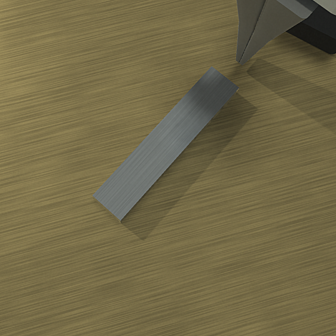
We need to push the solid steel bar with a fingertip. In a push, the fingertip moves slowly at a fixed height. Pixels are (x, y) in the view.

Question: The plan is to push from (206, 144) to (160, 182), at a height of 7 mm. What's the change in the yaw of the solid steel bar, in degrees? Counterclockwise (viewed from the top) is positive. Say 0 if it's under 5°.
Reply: 0
